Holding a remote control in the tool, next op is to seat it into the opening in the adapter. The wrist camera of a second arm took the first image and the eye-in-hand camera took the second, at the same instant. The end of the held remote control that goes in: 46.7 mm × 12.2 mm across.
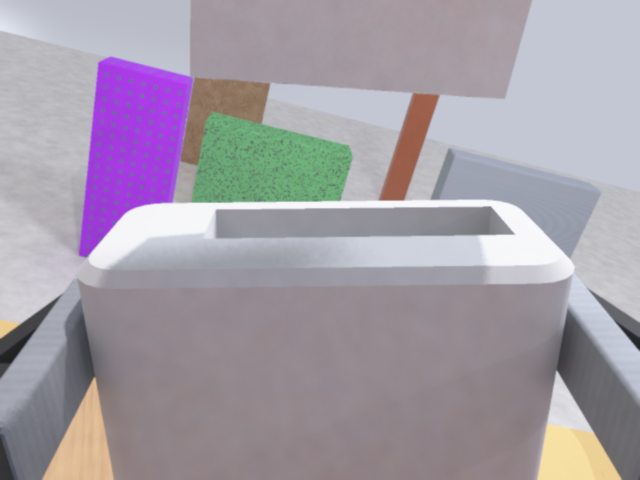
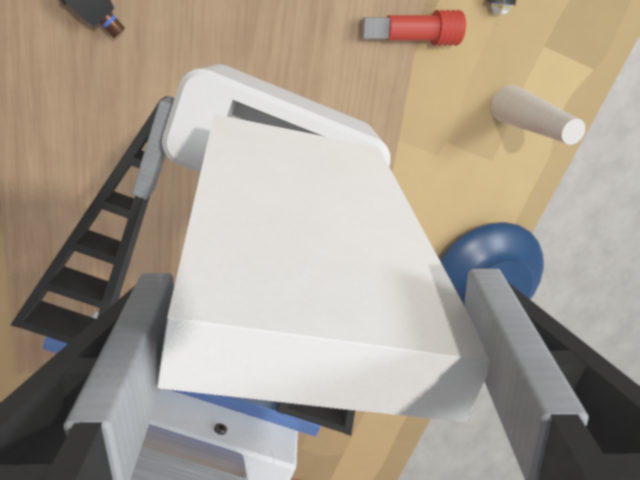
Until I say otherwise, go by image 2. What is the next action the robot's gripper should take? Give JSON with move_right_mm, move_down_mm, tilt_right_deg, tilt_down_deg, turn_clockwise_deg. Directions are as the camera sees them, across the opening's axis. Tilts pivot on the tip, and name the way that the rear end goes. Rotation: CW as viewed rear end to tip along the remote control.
{"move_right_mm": 0.6, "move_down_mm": 2.8, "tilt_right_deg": -4, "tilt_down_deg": -10, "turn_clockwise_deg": 9}
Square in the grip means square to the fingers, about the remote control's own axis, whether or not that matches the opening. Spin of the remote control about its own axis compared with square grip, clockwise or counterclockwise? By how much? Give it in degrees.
Clockwise, 14°
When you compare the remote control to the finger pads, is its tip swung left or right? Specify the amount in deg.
Left, 4°
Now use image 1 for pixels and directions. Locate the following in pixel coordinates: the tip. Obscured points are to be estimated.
[347, 77]
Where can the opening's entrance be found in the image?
[356, 221]
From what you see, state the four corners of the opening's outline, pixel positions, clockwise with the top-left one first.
[215, 209], [491, 206], [516, 235], [202, 238]
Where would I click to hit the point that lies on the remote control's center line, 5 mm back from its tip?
[352, 44]
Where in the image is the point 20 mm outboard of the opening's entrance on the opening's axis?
[358, 96]
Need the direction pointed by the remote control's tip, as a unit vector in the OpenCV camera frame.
[-0.12, 0.86, 0.49]
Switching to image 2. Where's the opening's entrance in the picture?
[296, 147]
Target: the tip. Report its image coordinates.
[293, 151]
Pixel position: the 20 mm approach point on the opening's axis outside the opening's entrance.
[296, 159]
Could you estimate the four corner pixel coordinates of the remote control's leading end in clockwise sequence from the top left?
[214, 114], [378, 147], [366, 186], [207, 156]
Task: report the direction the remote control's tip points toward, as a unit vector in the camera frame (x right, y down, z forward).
[-0.09, -0.47, 0.88]
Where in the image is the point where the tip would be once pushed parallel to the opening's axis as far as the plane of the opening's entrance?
[294, 139]
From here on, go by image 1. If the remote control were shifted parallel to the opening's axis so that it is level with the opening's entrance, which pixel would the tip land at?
[345, 216]
